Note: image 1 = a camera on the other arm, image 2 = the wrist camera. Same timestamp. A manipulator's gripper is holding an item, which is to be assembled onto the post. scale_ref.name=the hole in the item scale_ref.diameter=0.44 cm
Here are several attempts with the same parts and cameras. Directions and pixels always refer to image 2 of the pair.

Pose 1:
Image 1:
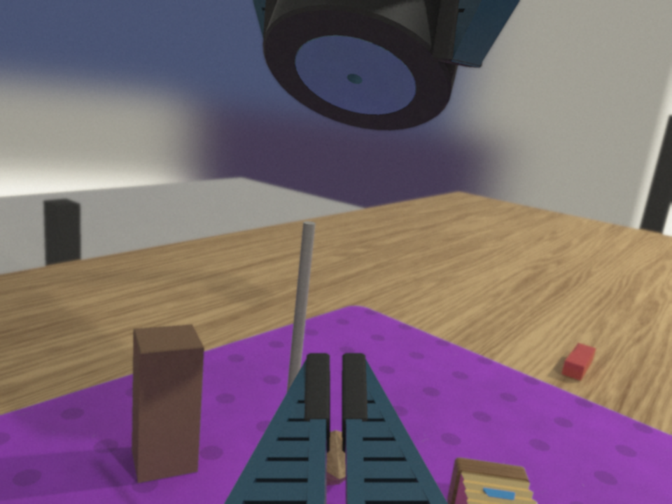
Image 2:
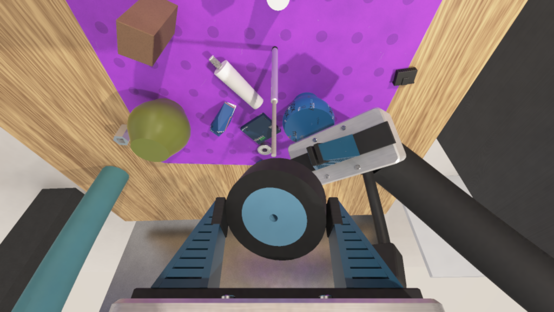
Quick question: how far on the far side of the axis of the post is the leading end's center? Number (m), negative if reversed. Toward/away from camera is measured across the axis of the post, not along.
-0.0075

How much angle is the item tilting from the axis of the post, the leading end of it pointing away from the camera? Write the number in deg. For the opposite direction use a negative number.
32
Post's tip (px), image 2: (273, 155)

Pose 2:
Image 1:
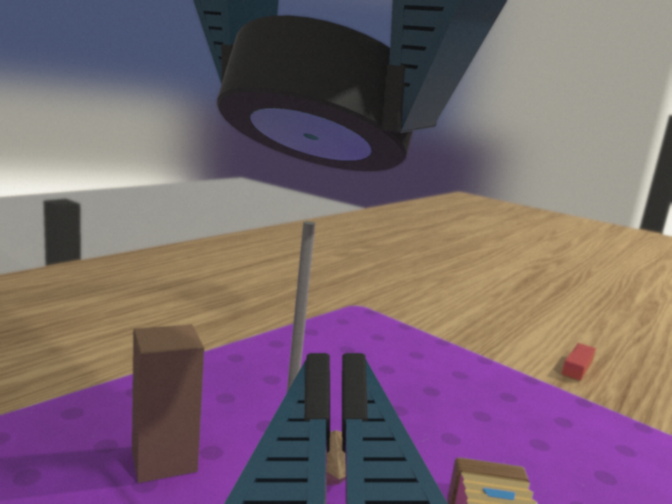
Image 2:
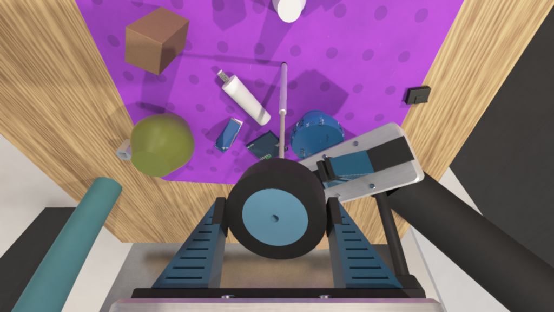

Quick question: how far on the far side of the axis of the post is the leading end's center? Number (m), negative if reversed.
0.0027

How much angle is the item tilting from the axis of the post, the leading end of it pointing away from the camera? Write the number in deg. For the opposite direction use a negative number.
24
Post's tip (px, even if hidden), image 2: (281, 166)

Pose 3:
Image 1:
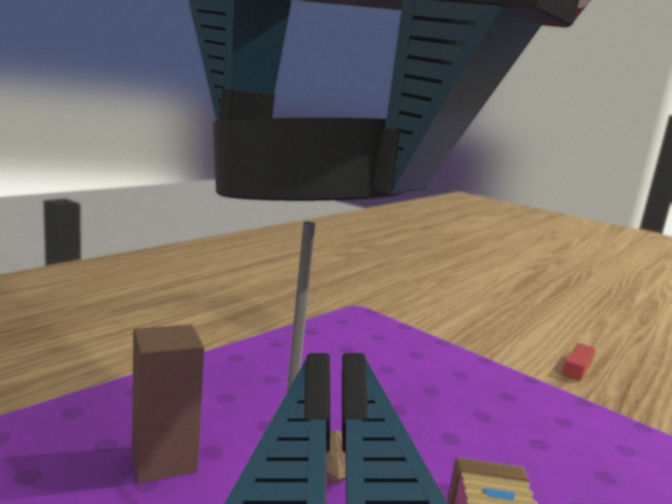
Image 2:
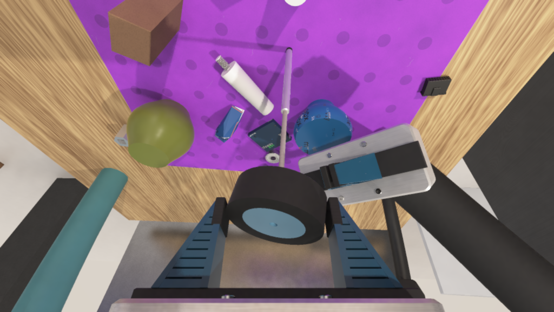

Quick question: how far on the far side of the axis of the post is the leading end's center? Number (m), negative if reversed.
0.0010

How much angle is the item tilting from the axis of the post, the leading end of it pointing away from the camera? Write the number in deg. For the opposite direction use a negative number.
0
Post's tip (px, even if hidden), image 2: (280, 179)

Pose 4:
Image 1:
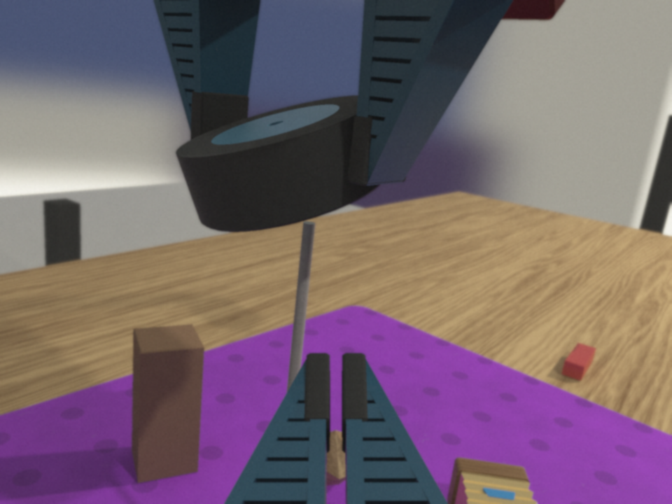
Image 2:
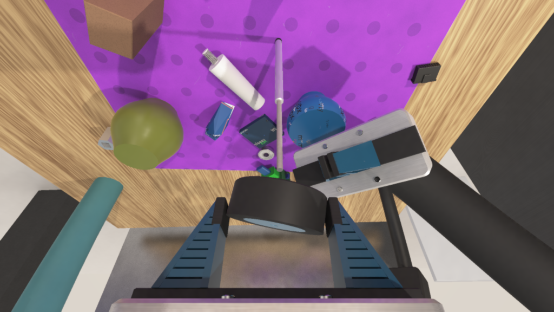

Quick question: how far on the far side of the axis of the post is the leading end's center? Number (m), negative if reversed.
0.0076

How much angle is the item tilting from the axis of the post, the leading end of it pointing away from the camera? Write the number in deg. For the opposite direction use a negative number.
-18
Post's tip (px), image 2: (279, 169)

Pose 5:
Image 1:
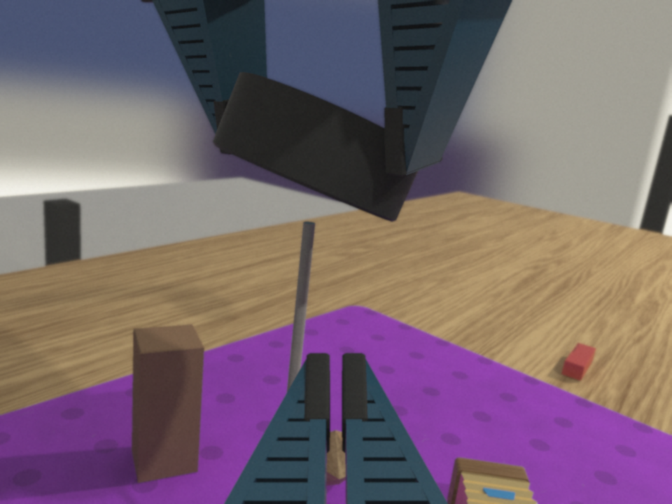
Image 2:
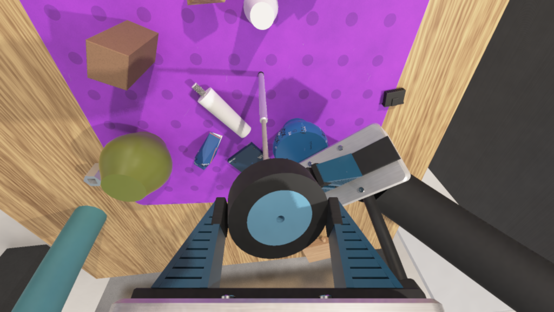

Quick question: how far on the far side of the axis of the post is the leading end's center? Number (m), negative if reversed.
0.0069

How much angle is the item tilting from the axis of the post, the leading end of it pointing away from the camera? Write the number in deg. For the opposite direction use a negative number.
17
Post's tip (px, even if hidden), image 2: (266, 176)

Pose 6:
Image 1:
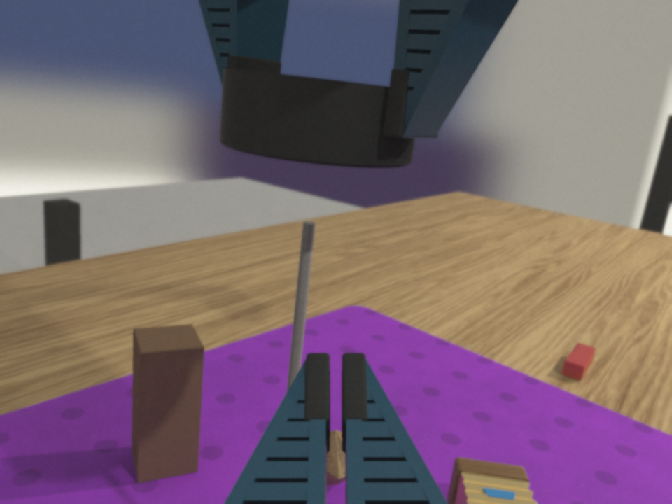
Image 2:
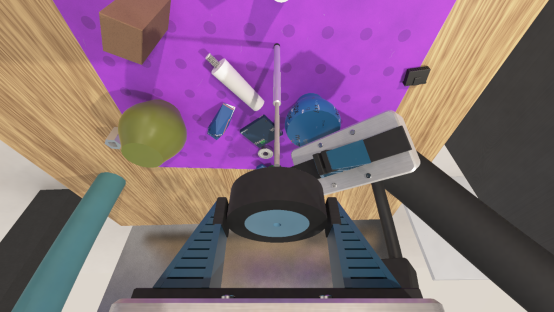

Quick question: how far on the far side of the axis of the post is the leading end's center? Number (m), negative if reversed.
0.0000

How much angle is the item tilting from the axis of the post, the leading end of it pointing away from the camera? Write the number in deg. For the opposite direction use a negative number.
0
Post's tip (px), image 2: (276, 165)
